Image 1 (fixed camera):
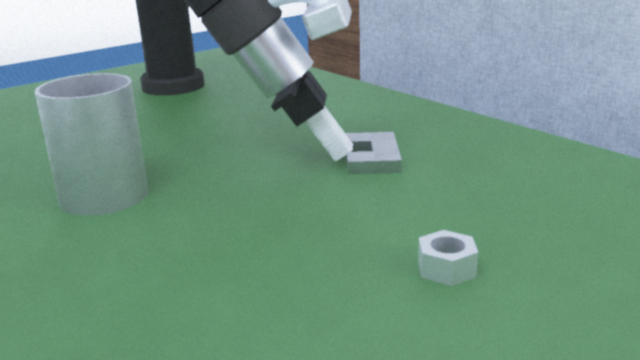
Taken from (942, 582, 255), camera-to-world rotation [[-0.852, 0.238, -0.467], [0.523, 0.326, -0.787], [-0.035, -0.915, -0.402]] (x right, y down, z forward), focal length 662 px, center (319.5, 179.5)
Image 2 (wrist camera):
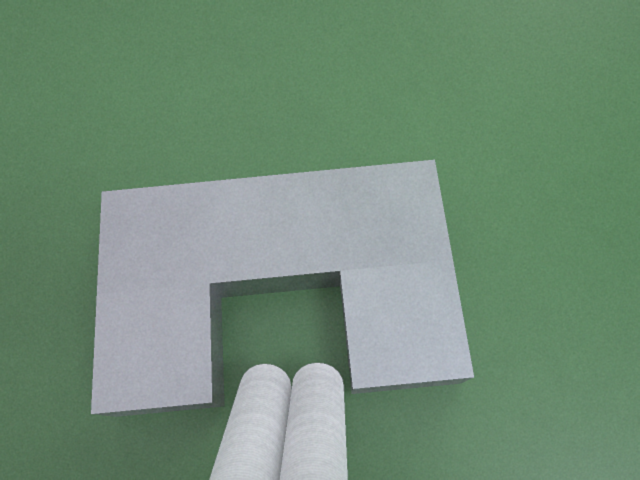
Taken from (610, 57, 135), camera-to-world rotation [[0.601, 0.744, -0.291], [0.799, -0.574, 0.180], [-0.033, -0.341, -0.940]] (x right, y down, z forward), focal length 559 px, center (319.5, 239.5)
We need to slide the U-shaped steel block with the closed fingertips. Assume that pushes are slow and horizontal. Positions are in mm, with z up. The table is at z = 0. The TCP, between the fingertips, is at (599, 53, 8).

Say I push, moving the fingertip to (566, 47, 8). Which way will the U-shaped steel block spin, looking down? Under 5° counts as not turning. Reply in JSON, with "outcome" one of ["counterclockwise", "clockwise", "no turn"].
{"outcome": "clockwise"}

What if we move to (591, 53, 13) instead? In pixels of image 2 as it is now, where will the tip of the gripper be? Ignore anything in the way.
(268, 378)

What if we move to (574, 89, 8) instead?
(351, 230)
